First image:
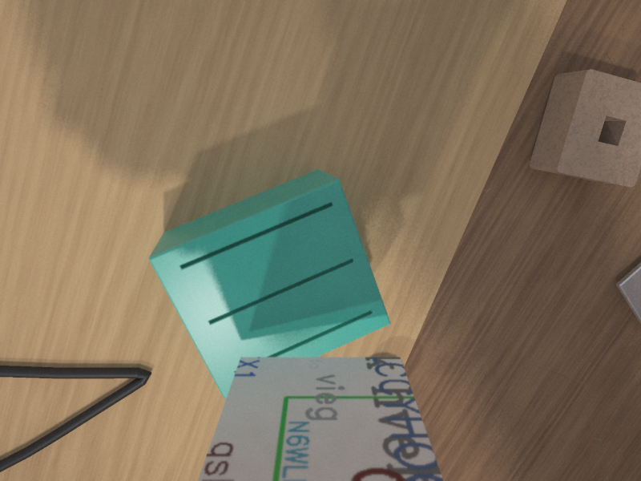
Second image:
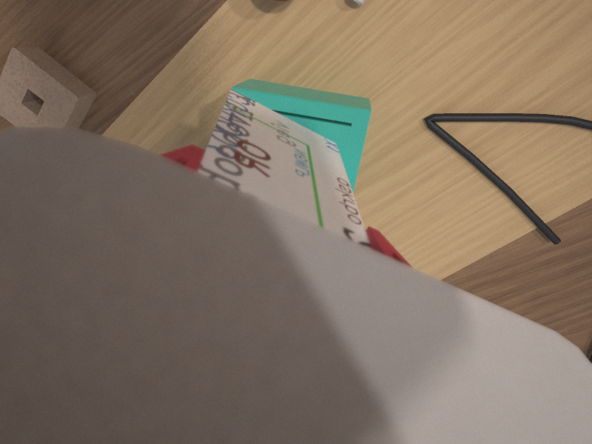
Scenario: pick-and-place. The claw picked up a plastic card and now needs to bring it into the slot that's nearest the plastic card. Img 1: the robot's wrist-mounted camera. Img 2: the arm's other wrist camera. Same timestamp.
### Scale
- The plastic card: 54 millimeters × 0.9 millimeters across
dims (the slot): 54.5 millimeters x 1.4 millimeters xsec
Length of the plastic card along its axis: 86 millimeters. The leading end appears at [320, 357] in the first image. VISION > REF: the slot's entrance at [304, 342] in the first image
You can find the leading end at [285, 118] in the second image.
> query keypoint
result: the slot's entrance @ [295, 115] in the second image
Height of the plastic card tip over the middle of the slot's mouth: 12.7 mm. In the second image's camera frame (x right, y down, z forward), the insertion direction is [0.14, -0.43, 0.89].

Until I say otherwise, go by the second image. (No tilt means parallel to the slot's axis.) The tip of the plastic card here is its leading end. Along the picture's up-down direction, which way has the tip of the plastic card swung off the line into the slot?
Upward
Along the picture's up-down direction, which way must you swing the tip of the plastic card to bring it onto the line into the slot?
Downward
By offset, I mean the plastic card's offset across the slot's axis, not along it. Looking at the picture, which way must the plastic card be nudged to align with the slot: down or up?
Down
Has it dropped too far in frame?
No
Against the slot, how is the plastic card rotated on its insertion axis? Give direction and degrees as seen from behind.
Clockwise 21°
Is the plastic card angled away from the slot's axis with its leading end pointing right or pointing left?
left
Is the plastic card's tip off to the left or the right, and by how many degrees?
The left, 10°
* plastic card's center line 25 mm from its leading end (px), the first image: [320, 402]
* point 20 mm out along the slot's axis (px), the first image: [315, 371]
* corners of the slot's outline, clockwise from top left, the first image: [237, 370], [369, 311], [370, 314], [238, 373]
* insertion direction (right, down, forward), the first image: [-0.20, -0.26, 0.95]
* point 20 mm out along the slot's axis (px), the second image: [289, 124]
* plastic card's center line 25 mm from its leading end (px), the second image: [286, 137]
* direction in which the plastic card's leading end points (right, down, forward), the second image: [-0.04, -0.53, 0.85]
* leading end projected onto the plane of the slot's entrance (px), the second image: [289, 112]
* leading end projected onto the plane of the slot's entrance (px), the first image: [313, 340]
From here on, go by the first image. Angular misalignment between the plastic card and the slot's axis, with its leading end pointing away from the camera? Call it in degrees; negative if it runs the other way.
4
